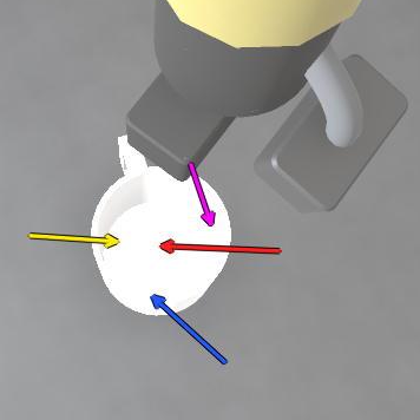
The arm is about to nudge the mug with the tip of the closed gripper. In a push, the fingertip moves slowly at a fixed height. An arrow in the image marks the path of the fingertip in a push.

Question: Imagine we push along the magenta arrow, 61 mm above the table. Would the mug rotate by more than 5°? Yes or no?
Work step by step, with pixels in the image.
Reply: The push goes from (190, 164) to (210, 223).
In the image, it goes mostly down.
The center of mass is at (156, 238). Projected to the push's height, it's at (157, 233).
The push's line passes right of the center of mass.
Pushing down, right of the center of mass, turns it clockwise.
Answer: Yes
